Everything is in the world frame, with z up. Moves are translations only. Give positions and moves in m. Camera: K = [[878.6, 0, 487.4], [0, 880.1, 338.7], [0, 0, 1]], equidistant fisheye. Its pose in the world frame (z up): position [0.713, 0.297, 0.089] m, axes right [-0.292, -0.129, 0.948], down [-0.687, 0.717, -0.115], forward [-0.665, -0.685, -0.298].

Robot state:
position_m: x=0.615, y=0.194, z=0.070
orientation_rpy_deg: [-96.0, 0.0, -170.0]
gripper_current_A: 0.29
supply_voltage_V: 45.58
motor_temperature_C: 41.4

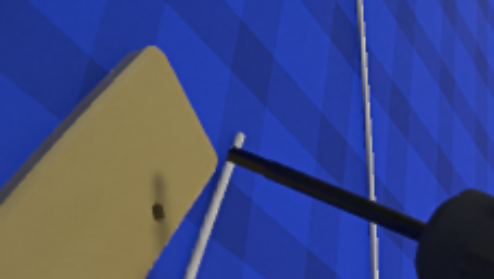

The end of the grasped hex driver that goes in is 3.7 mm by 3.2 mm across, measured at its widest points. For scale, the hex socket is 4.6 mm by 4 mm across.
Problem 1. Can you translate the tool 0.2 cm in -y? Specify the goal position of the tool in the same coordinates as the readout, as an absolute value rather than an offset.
x=0.615, y=0.192, z=0.070
